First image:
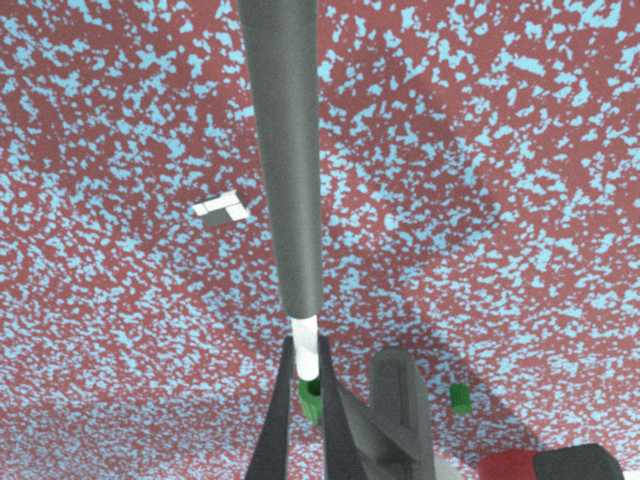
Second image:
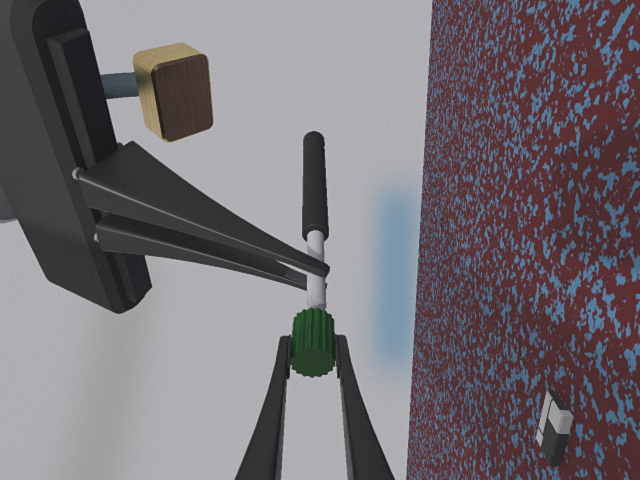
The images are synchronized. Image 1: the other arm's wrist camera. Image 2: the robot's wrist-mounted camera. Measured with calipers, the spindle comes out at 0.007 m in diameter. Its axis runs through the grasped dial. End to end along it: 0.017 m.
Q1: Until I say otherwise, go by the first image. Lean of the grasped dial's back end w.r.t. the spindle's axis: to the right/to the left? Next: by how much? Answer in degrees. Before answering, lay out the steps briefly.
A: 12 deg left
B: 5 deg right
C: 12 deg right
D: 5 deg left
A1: Leading end at [317, 386]
10 mm back along its center line: [320, 399]
If it were straight, that would be at [317, 398]
The difference has a component of 2.4 px to the right
At about 2.74 px/mm, that's 2.4 / 2.74 = 0.9 mm
Its back end leans asin(0.9 / 10) = 5° that way, so its leading end points to the left
Final answer: B

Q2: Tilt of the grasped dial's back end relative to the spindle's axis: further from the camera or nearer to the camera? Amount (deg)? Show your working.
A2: Leading end at [317, 386]
10 mm back along its center line: [320, 399]
If it were straight, that would be at [317, 398]
The difference has a component of 1.1 px nearer to the camera
At about 2.66 px/mm, that's 1.1 / 2.66 = 0.4 mm
Its back end leans asin(0.4 / 10) = 2° that way, so its leading end points further from the camera
Final answer: nearer, 2 deg

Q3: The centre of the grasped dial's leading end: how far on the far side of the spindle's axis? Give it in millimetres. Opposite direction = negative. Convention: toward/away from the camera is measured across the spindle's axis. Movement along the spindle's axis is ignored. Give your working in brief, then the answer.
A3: The first image: leading end at [317, 386], spindle at [308, 371]
The second image: leading end at [313, 322], spindle at [316, 308]
Let g be the gap along the axis, d the offset away from the first image's camera, and s the offset to the right in the first image
s ≈ 2.7 mm
In the first image it looks 5.2 mm out along the axis: 0.45 g - 0.89 d + 0.02 s = 5.2
In the second image it looks 4.5 mm out along the axis: 0.77 g + 0.1 d - 0.63 s = 4.5
Solving: g = 8.3 mm, d = -1.6 mm
Final answer: -1.6
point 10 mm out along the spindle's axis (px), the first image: [309, 385]
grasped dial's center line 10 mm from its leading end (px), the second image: [313, 345]
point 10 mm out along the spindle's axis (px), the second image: [317, 331]
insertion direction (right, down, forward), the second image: [-0.02, -0.67, 0.75]
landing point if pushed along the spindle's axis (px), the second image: [313, 303]
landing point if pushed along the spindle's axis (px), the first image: [316, 375]
